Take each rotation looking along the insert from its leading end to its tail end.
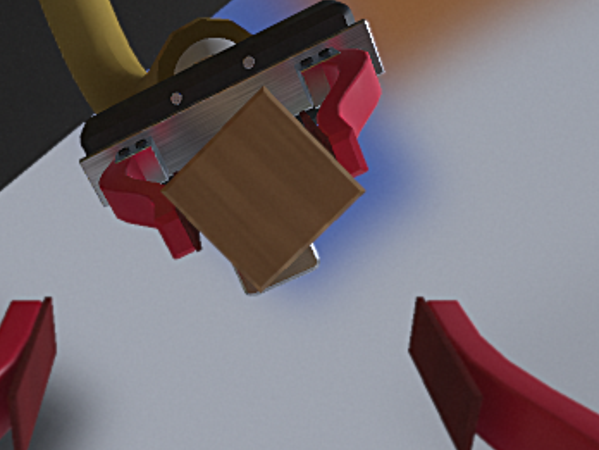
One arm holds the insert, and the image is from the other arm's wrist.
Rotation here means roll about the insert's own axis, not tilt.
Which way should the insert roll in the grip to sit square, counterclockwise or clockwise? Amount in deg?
20° clockwise
